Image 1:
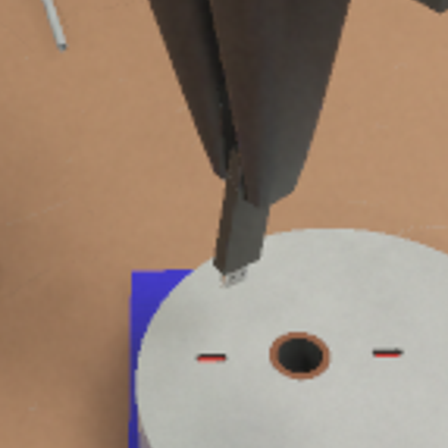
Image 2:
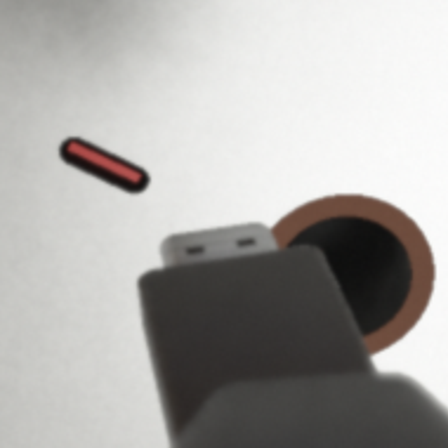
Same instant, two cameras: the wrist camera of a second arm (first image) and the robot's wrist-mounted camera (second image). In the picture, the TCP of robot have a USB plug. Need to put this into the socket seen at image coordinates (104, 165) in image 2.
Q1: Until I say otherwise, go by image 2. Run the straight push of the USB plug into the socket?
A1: Not yet. Tilt the USB plug's tail end 5.5 degrees left and 2.4 degrees towards the camera, pivoting on its tip. Roll it 34.0 degrees clockwise, as seen from its tail end. Move the USB plug 8.3 mm left and 2.6 mm away from the camera. Then push it straight in.
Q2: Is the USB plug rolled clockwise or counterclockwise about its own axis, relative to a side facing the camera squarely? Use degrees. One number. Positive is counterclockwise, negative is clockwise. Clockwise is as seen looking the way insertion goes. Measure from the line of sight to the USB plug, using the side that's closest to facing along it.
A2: -11.9
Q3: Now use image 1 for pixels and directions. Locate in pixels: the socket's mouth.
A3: (211, 358)
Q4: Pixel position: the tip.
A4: (233, 281)
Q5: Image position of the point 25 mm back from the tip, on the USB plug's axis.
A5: (245, 210)
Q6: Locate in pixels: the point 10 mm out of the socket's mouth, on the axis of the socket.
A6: (211, 333)
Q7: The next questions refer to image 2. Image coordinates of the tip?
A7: (214, 241)
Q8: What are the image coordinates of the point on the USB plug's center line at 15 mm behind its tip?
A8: (251, 345)
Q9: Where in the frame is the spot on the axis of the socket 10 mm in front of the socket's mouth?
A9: (103, 212)
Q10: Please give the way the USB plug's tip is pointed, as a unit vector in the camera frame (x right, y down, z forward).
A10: [-0.15, -0.40, 0.90]
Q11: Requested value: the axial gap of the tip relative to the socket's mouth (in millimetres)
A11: 22.5 mm
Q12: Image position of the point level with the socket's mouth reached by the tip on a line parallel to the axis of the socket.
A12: (199, 132)
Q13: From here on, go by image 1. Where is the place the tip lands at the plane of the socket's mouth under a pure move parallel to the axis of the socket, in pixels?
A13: (231, 339)
